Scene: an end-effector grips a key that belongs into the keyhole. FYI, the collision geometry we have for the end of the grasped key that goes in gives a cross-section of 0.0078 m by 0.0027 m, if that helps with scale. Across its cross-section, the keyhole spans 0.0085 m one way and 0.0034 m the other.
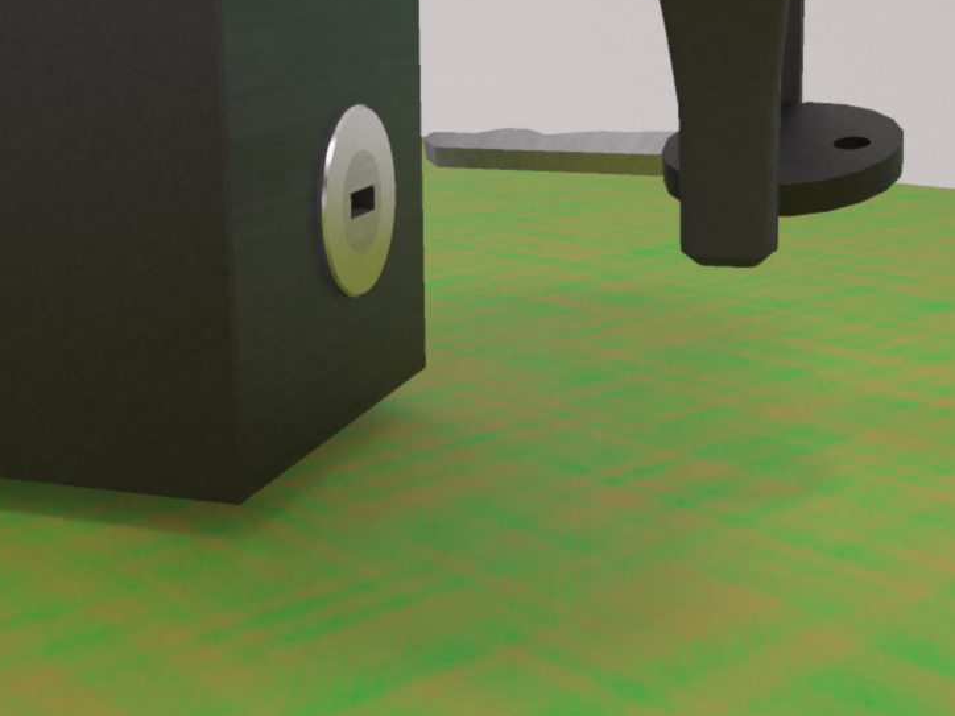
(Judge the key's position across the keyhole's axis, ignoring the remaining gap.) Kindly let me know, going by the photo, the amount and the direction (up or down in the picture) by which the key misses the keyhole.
Up, 7.5 mm
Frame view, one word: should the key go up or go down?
down
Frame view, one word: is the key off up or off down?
up
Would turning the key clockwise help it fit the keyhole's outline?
Yes.
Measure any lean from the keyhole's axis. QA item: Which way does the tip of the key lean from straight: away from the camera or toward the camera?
The tip leans 8° away from the camera.
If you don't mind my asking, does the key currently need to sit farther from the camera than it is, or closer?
farther
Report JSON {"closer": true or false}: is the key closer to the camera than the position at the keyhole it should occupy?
{"closer": true}
